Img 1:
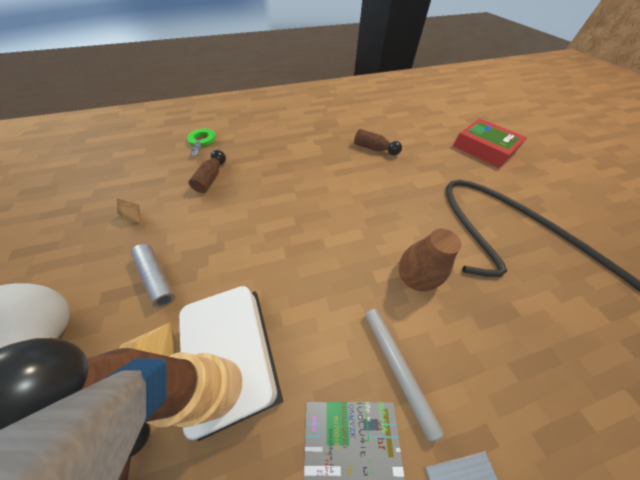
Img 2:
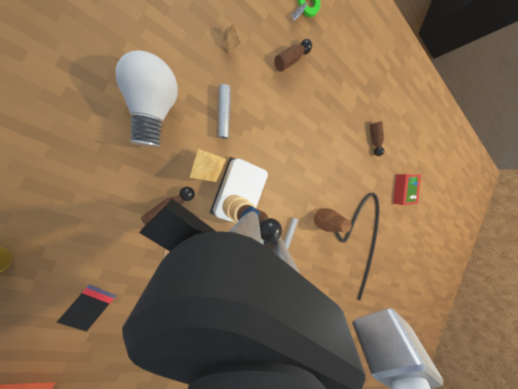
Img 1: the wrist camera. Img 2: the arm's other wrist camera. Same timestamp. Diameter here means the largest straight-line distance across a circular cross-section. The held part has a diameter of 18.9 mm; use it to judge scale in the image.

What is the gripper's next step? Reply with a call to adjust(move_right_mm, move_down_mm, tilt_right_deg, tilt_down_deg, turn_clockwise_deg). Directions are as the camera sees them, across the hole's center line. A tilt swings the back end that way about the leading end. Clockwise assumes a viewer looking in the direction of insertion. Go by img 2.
adjust(0.1, -0.1, 0, 0, 0)
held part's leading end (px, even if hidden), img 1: (171,387)
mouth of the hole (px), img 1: (172,386)
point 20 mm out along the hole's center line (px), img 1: (136,386)
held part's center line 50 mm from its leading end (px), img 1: (29,385)
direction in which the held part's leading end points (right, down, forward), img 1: [0.00, 0.56, 0.83]
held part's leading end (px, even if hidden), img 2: (246,214)
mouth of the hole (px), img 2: (246,214)
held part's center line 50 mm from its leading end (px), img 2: (269,229)
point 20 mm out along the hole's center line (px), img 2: (253,219)
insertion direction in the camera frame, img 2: [-0.39, -0.11, 0.91]
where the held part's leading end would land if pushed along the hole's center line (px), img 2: (246,214)
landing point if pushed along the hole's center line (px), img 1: (172,387)

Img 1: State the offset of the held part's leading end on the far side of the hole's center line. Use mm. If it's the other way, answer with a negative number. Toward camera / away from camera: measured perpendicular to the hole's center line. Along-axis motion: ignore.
0.0
